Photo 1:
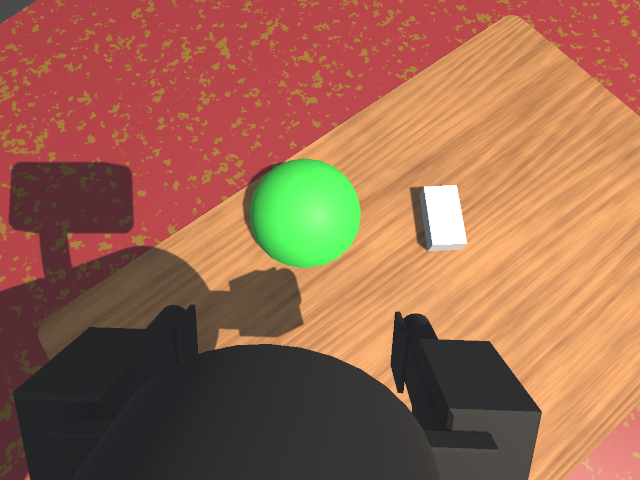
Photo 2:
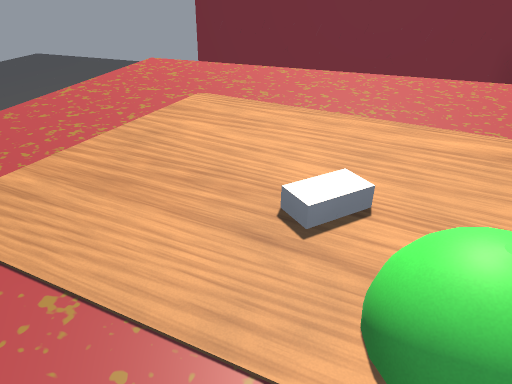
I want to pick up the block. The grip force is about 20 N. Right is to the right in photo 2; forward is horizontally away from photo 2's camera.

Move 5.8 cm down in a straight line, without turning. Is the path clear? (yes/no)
yes
